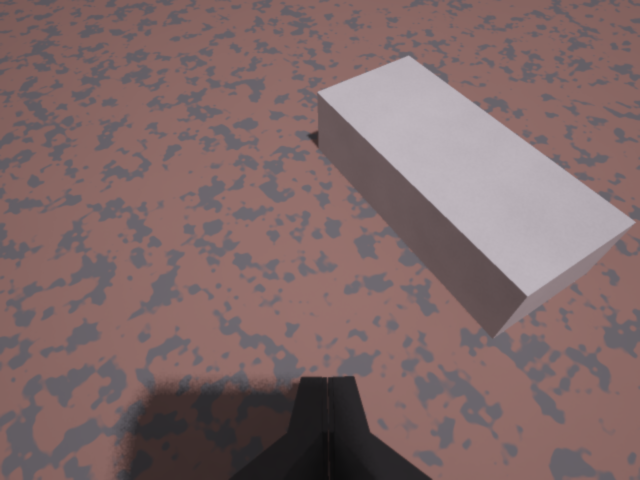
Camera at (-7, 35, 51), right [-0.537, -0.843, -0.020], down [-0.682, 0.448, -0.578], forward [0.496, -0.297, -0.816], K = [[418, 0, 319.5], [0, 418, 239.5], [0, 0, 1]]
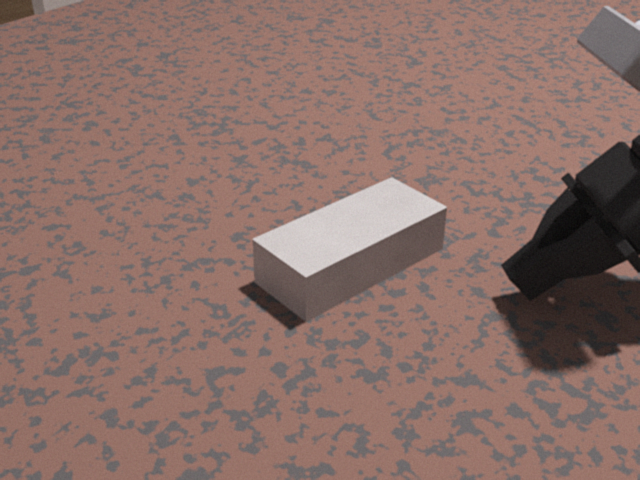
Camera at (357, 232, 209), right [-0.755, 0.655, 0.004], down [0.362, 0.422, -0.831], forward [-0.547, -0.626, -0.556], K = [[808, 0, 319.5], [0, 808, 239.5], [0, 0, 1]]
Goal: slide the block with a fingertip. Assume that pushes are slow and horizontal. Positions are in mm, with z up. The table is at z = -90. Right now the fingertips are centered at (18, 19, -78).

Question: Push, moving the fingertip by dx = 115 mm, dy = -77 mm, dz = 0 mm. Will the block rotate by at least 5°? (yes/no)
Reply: yes

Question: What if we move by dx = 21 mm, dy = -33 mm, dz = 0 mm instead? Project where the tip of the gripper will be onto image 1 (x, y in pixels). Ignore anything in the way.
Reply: (374, 302)

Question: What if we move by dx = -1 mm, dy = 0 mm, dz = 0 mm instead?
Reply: (330, 415)

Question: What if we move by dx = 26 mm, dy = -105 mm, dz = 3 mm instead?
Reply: (516, 199)
